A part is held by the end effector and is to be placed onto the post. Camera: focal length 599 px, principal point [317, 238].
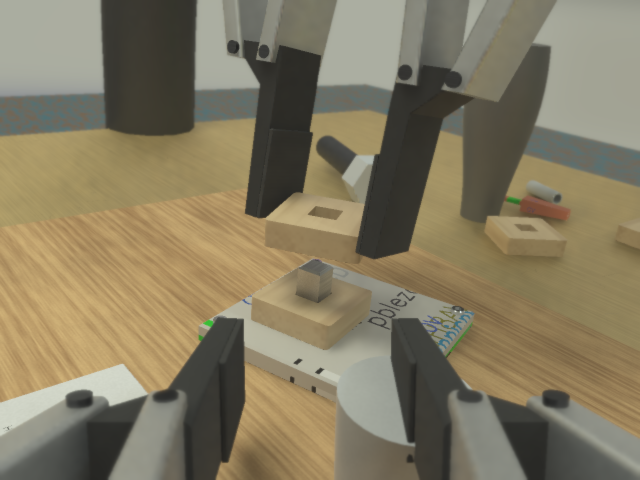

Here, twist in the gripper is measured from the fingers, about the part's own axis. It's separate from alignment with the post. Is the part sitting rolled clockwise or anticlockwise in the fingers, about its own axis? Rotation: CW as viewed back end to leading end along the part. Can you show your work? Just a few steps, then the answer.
Across its leading end, its midline runs from [279, 230] to [368, 247]
Square in the fingers, that would run from [287, 225] to [361, 253]
So it's rolled about 21° anticlockwise
=> Anticlockwise
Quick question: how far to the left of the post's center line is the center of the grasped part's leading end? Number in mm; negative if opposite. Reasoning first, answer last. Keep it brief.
Leading end at [323, 238], post at [316, 265]
Gap along the axis ≈ 10.8 mm
Pushed straight on, it lands at [320, 265]
Its miss has a component of 4.3 px to the right
Scale that way ≈ 2.75 px/mm
Offset = 4.3 / 2.75 = 1.6 mm
=> -1.6
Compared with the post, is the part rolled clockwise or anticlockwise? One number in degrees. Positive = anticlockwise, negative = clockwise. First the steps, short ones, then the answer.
Across its leading end, its midline runs from [279, 230] to [368, 247]
Matched to the post, that would run from [284, 226] to [364, 251]
So it's rolled about 15° anticlockwise
=> 15
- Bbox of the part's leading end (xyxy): [262, 215, 377, 265]
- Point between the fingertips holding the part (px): [324, 231]
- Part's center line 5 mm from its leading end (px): [324, 225]
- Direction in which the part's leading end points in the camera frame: [-0.09, 0.92, 0.38]
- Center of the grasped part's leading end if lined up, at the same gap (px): [318, 238]
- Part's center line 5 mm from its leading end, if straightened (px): [324, 225]
